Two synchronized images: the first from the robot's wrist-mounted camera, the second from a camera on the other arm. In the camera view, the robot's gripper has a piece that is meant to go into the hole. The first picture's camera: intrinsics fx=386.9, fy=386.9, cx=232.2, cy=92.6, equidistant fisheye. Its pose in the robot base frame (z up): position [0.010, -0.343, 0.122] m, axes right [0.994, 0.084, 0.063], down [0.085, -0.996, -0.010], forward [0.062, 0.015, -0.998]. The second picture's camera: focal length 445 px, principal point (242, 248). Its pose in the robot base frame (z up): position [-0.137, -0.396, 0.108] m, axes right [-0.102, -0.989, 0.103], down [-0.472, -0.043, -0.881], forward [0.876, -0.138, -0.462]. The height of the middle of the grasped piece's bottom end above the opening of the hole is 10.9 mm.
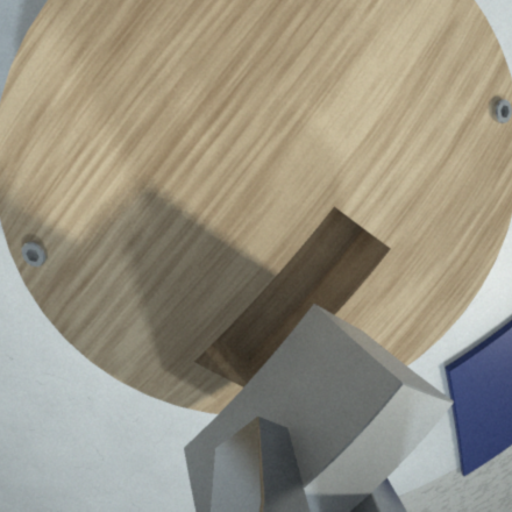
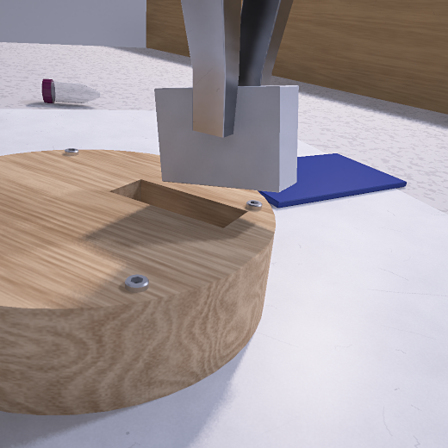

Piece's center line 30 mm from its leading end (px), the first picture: (321, 478)
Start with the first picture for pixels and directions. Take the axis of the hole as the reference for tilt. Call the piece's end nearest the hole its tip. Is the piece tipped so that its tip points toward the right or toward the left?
Its tip points toward the left.
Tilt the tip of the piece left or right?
Right
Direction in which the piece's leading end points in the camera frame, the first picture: [-0.21, 0.11, 0.97]
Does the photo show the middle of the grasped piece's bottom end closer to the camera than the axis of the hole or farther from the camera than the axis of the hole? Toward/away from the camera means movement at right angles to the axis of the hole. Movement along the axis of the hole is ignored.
Farther
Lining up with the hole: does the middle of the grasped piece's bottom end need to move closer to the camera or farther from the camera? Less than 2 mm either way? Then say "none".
Closer
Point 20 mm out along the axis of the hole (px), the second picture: (179, 153)
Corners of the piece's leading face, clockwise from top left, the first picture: (313, 302), (361, 330), (237, 465), (183, 446)
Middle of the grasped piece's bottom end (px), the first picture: (273, 395)
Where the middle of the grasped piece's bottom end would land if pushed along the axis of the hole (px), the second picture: (225, 207)
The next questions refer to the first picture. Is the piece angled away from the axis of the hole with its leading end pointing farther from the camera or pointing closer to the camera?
Farther
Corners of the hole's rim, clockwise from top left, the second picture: (109, 191), (141, 179), (248, 211), (223, 228)
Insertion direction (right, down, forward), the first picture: [-0.06, 0.01, 1.00]
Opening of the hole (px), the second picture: (178, 201)
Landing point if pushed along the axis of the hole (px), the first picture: (267, 369)
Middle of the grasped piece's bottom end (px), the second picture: (227, 182)
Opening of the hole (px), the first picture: (292, 311)
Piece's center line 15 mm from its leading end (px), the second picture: (226, 143)
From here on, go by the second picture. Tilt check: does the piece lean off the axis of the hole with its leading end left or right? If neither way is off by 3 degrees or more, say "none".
Right
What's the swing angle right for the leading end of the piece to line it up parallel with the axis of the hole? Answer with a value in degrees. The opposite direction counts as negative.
-7
